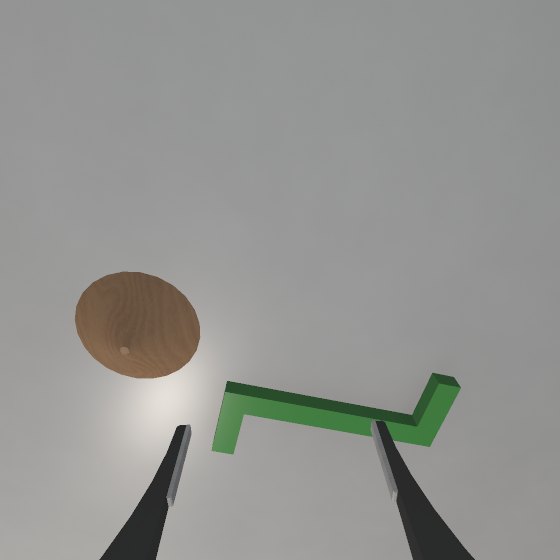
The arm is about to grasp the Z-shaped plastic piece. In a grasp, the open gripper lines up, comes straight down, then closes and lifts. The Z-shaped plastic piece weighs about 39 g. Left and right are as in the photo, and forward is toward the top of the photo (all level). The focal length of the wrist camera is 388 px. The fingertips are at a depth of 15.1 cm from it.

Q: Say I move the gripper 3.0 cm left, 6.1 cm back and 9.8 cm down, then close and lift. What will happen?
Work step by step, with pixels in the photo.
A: Open fingertips: (183, 388) and (285, 386)
Their height above the table: 0.5 cm
Way in: clear.
The fingers overlap it by 0.7 cm from their tips.
They meet a corner or a slope.
That's too steep for friction to hold.
Answer: It slips out as the fingers close.

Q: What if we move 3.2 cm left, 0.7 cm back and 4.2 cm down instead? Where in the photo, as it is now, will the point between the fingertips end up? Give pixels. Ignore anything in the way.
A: (215, 373)

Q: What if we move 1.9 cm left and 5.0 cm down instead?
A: (243, 352)
